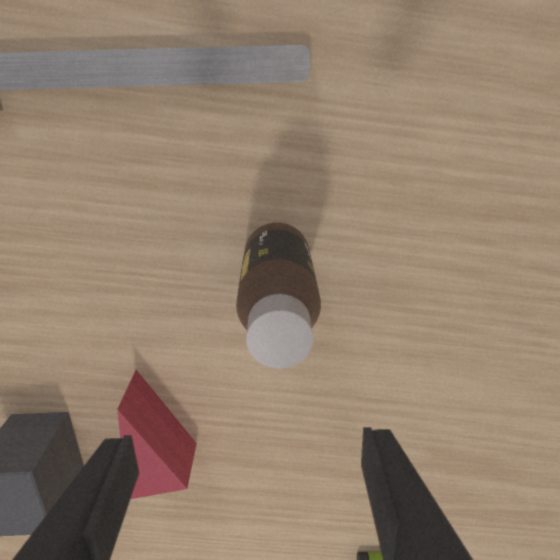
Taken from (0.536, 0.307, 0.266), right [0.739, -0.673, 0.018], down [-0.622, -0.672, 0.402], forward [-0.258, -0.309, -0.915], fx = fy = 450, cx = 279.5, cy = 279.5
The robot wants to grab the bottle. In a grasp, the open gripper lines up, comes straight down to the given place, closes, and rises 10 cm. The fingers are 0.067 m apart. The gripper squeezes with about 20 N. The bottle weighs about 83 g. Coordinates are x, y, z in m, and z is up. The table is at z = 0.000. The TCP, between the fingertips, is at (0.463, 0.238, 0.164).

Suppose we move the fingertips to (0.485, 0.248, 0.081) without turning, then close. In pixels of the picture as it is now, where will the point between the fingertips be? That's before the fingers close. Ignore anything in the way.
(276, 273)

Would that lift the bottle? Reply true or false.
false
